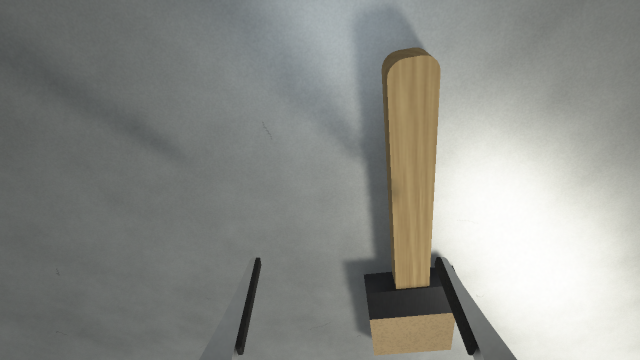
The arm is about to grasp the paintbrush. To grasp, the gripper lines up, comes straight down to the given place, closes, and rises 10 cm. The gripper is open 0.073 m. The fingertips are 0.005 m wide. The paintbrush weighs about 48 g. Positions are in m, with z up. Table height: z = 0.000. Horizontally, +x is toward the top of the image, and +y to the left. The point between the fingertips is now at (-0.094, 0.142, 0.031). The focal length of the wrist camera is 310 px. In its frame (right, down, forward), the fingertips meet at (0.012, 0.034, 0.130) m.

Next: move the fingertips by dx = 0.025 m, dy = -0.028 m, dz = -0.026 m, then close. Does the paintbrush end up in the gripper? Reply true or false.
true

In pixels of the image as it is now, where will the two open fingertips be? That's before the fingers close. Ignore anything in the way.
(326, 178) and (491, 177)

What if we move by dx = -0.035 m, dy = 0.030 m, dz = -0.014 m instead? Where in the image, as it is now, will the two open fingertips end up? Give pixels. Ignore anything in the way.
(215, 285) and (355, 285)

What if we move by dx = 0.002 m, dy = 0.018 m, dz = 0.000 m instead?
(216, 257) and (391, 256)
